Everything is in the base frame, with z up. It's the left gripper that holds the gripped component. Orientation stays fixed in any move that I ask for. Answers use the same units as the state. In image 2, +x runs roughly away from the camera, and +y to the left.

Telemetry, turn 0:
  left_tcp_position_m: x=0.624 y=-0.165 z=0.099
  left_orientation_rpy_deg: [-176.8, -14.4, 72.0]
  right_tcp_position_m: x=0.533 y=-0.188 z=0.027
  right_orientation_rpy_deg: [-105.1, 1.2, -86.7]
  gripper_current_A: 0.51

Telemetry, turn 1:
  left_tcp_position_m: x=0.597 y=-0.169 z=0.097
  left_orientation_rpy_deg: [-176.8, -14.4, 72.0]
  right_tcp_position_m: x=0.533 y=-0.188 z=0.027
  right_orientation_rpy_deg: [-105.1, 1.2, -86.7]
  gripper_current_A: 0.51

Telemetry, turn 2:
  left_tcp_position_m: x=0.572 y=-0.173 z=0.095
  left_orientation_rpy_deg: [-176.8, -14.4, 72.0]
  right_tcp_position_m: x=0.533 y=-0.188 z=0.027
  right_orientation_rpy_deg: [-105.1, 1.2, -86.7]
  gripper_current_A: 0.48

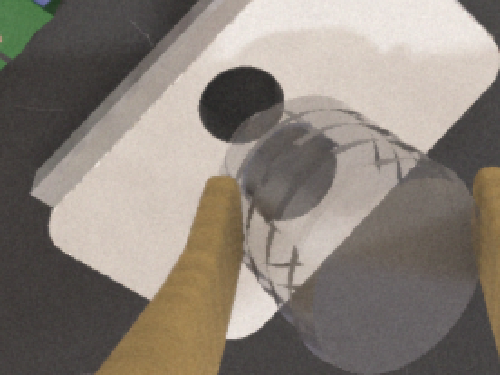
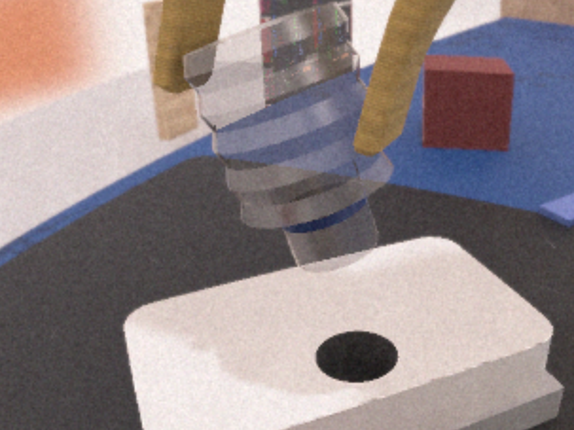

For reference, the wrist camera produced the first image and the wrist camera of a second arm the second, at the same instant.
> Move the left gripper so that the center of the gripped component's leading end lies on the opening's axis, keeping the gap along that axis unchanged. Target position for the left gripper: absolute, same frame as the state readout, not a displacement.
x=0.575 y=-0.176 z=0.095

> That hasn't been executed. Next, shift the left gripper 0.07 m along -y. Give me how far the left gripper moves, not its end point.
x=0.000 y=-0.070 z=0.000

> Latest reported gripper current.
0.48 A
